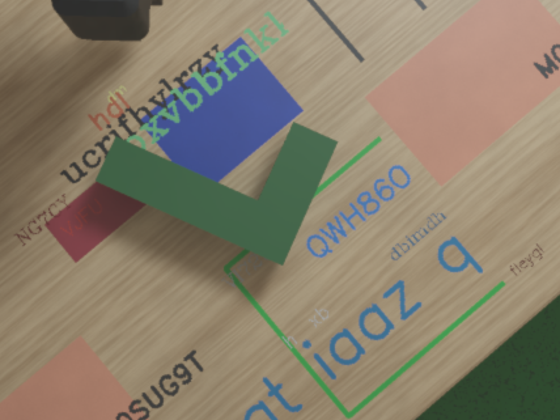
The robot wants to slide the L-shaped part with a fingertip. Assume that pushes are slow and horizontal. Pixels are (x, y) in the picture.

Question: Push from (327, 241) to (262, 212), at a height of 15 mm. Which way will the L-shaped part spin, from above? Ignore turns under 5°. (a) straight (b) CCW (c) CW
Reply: a
